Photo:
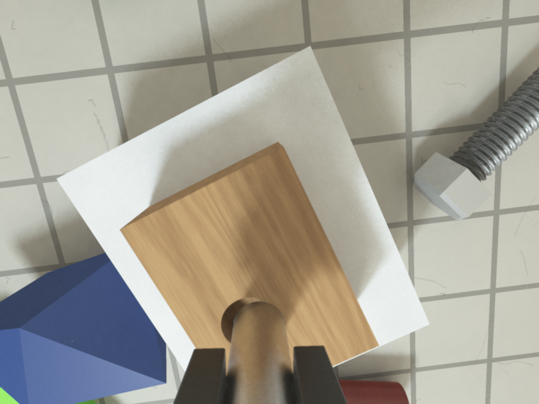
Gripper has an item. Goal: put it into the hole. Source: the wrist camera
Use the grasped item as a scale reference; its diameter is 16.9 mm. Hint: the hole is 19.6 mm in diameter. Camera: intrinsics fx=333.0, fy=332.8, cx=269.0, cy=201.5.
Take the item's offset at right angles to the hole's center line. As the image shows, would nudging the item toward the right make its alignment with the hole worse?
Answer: Yes
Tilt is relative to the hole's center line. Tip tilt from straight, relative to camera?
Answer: 4° away from the camera.
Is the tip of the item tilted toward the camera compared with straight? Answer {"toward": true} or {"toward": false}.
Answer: {"toward": false}
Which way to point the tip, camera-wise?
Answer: Toward the camera.
